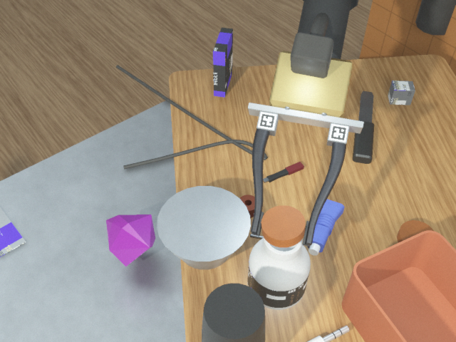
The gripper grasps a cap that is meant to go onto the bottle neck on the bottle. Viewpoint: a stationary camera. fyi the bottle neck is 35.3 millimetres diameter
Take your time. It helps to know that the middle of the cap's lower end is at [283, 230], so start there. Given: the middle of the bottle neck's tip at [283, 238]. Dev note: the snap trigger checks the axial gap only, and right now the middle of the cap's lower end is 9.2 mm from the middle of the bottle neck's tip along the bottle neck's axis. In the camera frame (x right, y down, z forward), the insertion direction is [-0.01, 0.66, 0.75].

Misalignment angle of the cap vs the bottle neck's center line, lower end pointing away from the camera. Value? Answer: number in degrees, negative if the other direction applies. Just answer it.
-0.2

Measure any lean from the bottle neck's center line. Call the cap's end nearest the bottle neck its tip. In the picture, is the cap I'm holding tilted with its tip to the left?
No

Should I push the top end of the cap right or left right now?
Right

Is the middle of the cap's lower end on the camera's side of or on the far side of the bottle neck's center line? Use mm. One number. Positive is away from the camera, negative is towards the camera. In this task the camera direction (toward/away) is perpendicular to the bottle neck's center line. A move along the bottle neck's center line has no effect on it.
2.2

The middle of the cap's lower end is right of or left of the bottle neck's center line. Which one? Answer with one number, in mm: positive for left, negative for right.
0.9

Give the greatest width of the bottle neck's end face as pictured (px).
37

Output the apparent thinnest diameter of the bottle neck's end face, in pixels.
30

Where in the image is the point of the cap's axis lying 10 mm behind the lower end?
[283, 223]

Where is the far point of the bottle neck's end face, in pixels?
[285, 223]

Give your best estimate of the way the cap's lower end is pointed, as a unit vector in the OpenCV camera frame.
[0.09, 0.67, 0.74]

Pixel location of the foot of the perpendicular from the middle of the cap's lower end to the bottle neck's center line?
[284, 232]

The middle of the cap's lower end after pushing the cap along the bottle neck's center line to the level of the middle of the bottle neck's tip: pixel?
[282, 235]
